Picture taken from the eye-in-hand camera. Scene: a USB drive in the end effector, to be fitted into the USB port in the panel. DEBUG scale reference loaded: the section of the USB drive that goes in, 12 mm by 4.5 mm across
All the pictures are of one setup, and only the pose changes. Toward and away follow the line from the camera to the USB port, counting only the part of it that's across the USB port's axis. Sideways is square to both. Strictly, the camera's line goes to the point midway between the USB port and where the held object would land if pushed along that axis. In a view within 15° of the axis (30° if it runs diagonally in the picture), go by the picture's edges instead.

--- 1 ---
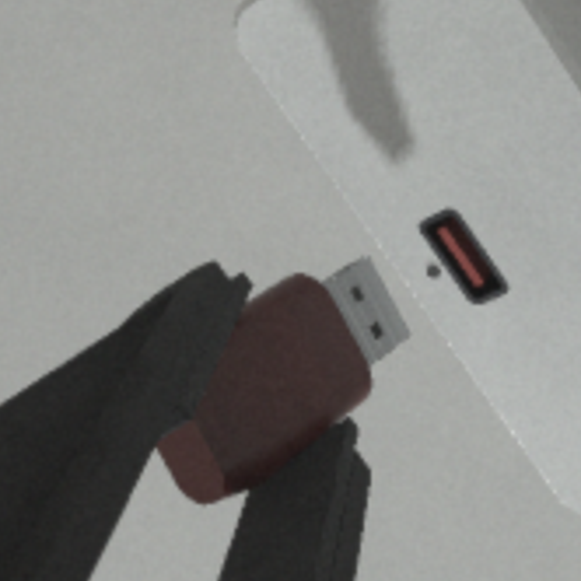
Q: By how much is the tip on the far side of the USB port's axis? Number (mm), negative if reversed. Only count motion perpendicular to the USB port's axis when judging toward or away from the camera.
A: 4
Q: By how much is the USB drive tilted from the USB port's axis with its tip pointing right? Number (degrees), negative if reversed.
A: 12
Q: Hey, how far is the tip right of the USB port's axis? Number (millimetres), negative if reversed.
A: -6
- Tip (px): (379, 299)
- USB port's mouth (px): (463, 257)

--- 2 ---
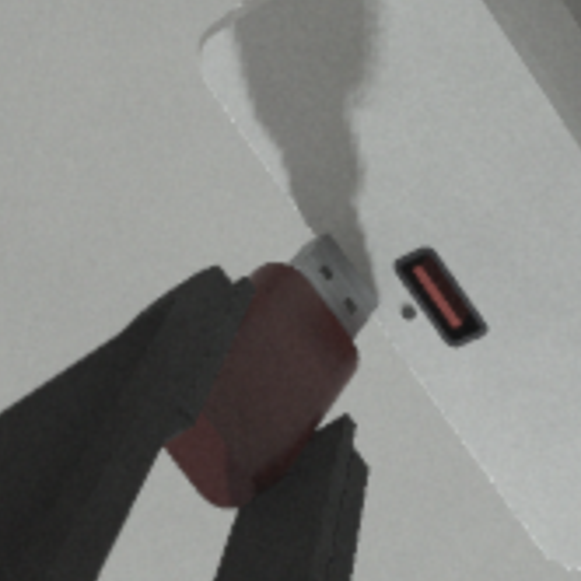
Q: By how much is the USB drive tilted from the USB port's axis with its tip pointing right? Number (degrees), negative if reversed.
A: 0
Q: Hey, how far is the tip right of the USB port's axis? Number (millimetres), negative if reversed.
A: -12
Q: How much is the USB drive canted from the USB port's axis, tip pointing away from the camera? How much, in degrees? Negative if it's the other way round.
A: 0
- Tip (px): (342, 273)
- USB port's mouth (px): (440, 297)

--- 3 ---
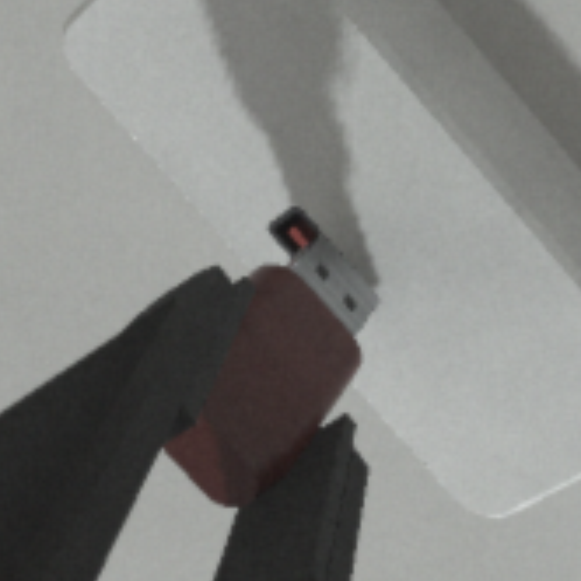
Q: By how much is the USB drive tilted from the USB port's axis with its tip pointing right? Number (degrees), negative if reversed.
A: -1
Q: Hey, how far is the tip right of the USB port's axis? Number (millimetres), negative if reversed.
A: 4
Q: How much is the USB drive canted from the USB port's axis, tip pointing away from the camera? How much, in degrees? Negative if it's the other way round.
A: 3
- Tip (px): (341, 273)
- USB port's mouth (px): (316, 256)

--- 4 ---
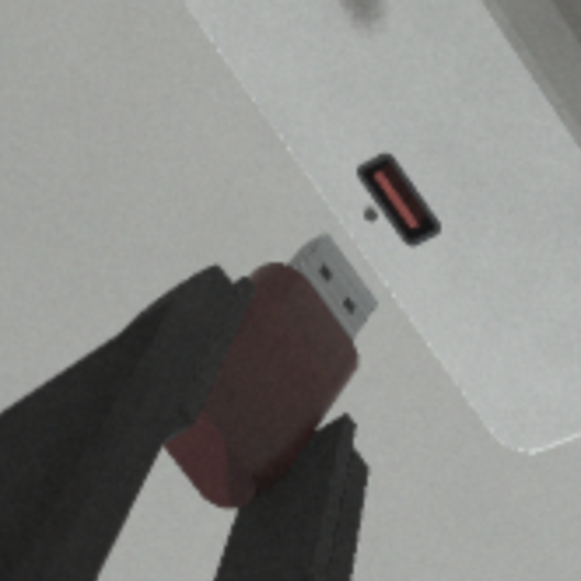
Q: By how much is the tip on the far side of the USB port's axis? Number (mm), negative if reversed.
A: 0
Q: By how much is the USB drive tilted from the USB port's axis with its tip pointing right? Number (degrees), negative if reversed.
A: 0
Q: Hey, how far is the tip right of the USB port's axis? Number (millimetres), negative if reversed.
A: 0
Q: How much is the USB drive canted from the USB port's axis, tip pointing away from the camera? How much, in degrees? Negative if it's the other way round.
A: 0
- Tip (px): (341, 273)
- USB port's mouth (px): (399, 200)

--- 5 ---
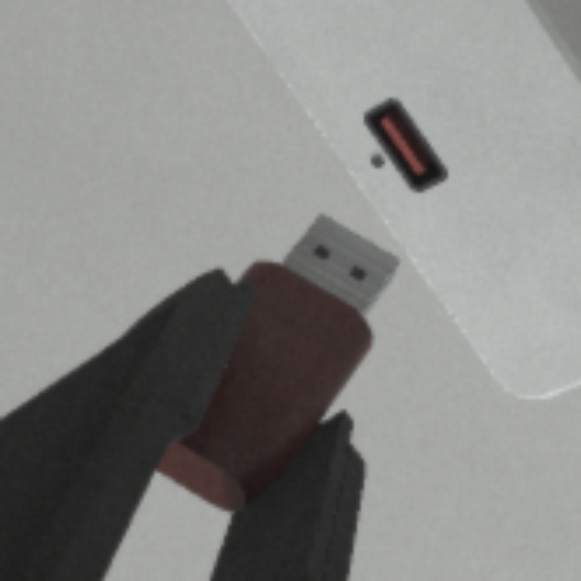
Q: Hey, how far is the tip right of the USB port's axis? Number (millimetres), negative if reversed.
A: 3
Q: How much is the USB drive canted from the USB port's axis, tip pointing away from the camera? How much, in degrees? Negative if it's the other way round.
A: -14
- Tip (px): (357, 245)
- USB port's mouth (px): (405, 146)

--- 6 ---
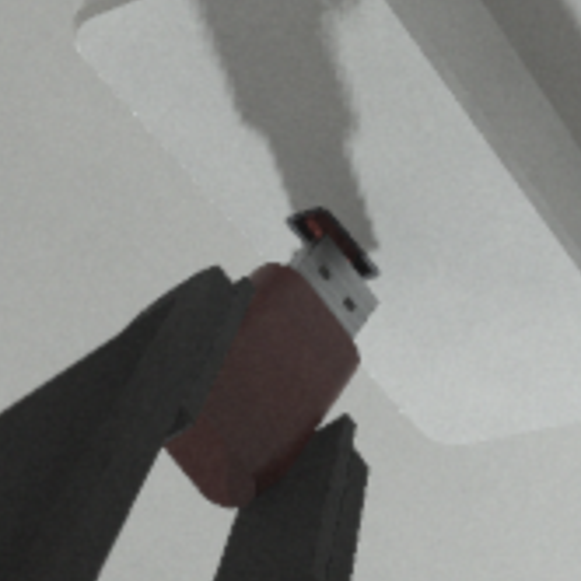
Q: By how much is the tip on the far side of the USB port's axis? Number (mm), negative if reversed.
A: 2
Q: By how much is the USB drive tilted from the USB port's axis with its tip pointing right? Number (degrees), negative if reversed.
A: 14
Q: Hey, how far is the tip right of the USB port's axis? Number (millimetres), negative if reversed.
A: 2
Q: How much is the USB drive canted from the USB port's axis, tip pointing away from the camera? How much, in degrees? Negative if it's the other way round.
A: 15
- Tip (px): (341, 273)
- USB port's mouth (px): (333, 247)
